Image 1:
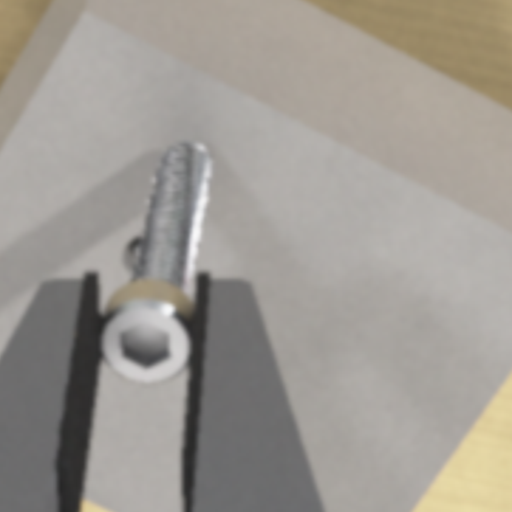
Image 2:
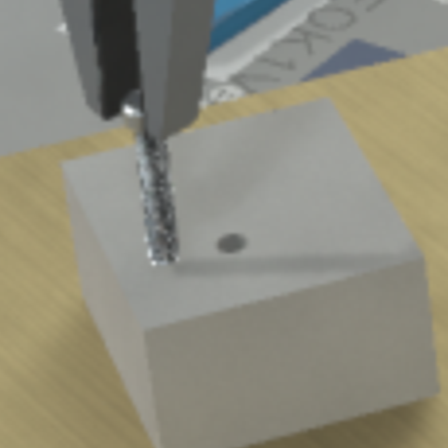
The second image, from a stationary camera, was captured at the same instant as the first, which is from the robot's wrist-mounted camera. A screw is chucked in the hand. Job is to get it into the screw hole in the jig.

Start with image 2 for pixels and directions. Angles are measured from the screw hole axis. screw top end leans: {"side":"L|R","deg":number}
{"side":"R","deg":2}
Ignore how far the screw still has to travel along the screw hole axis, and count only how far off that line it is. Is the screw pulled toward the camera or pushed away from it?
pulled
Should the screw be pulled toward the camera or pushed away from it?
pushed
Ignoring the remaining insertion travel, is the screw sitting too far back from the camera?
No.
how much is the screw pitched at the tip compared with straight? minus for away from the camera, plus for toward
-2°
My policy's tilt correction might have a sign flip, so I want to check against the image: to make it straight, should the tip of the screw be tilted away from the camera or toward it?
The tip should be tilted toward the camera.
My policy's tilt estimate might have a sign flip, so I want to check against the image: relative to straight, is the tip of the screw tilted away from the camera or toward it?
The tip is tilted away from the camera.
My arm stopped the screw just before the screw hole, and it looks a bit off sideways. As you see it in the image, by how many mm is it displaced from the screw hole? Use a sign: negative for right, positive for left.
+8.6 mm
